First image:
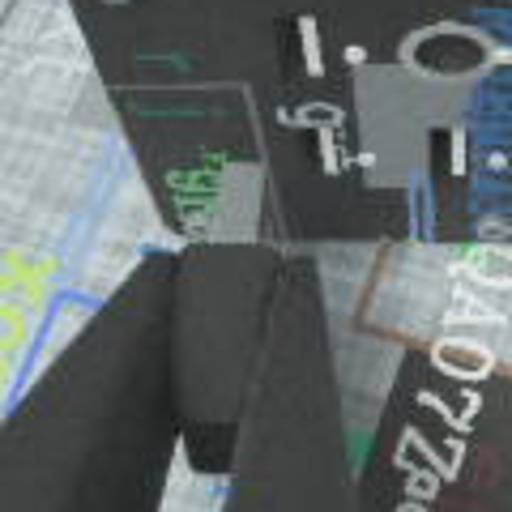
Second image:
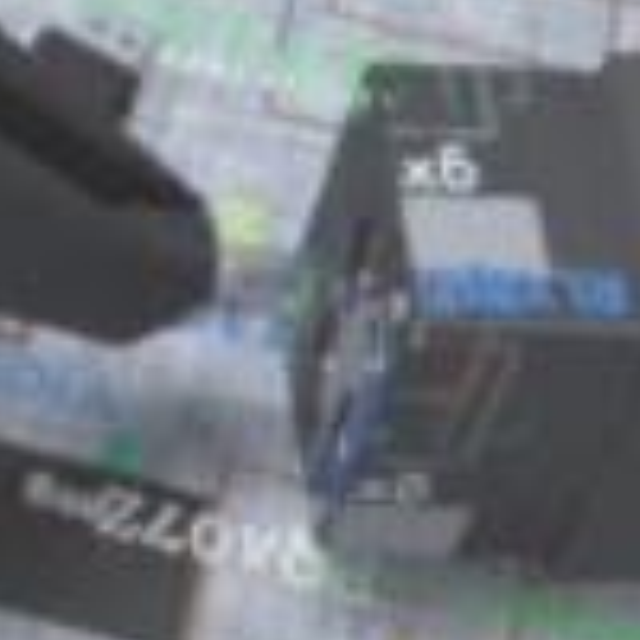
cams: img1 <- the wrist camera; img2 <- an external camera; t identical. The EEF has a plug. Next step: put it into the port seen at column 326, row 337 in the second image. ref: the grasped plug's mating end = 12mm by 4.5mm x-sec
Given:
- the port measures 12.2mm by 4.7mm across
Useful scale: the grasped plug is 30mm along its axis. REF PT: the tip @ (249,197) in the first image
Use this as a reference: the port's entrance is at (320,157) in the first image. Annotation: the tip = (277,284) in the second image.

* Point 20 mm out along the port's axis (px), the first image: (308,324)
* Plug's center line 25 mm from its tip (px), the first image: (222,403)
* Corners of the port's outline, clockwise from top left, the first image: (292,128), (337,128), (345,185), (304,185)
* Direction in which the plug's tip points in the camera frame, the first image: [0.06, -0.86, 0.50]
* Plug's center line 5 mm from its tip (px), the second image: (243,279)
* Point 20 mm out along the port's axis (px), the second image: (183,332)
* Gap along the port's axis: 6.6 mm
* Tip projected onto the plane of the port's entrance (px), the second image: (324,286)
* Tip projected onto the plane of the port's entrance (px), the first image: (254,144)
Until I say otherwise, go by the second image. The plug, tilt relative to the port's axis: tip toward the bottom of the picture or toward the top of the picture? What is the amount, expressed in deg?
Down, 5.5 deg
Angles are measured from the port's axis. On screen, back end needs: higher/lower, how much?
Lower, 5.5°
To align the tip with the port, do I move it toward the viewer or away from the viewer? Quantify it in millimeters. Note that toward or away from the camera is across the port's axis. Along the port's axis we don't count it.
Toward, 2.0 mm
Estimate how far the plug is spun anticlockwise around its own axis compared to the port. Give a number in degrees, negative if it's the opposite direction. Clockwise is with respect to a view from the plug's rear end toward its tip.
-2.8
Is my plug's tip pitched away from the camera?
Yes.
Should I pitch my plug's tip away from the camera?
No.
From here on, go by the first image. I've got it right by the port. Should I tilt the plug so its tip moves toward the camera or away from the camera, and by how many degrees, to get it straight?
Tip toward the camera, 9.1°
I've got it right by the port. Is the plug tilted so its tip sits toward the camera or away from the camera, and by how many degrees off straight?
Tip away from the camera, 9.1°
